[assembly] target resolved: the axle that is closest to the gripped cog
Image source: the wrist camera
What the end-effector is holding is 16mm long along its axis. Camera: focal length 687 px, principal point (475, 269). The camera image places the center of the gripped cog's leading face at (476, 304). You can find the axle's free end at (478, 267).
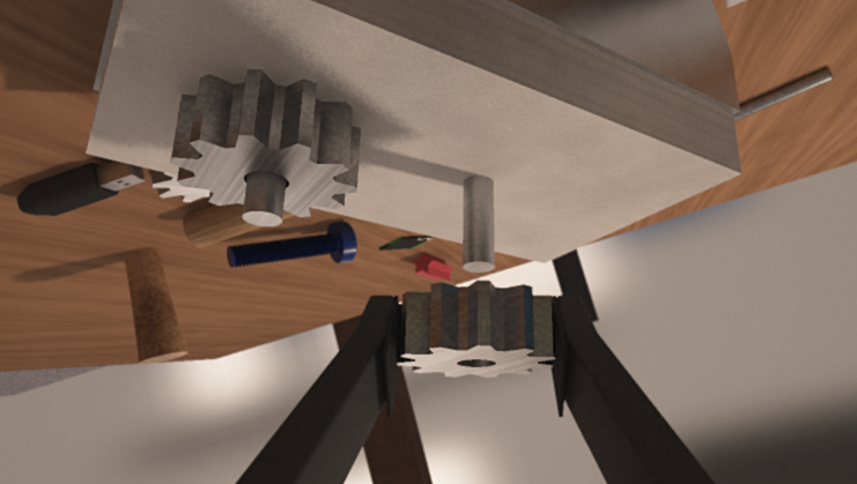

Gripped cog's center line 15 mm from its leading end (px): (476, 359)
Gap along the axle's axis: 11 mm
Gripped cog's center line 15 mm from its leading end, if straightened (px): (476, 359)
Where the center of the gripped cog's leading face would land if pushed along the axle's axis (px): (476, 266)
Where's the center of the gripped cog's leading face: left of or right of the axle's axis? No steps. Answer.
Left
